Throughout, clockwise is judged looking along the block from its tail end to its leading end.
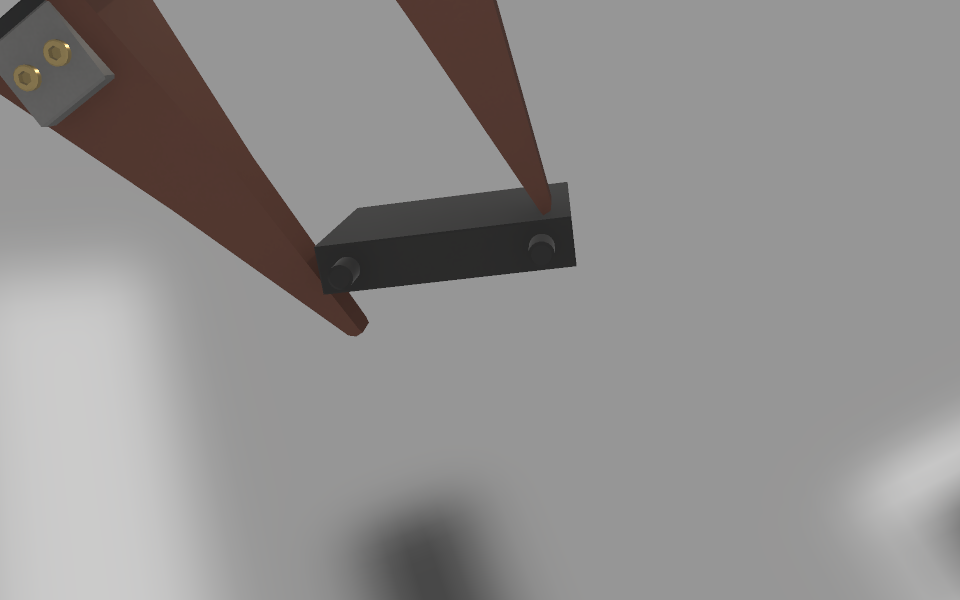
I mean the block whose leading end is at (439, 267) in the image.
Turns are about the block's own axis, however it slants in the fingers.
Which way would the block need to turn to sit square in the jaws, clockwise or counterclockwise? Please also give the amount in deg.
Clockwise, 27°
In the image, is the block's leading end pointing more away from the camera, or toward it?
Toward
